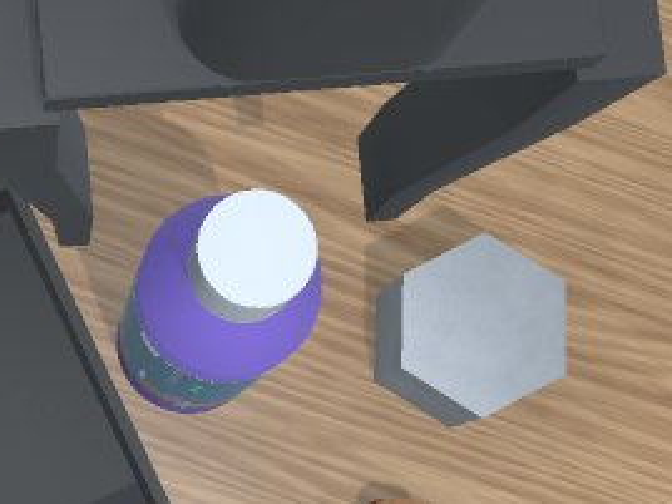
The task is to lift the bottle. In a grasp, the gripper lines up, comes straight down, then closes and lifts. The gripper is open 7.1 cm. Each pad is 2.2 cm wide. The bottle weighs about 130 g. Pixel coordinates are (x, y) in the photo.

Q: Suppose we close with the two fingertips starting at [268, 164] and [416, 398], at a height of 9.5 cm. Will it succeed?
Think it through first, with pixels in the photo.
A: Way in: clear.
The fingers overlap it by 2.6 cm from their tips.
They meet a corner or a slope.
That's too steep for friction to hold.
Answer: No
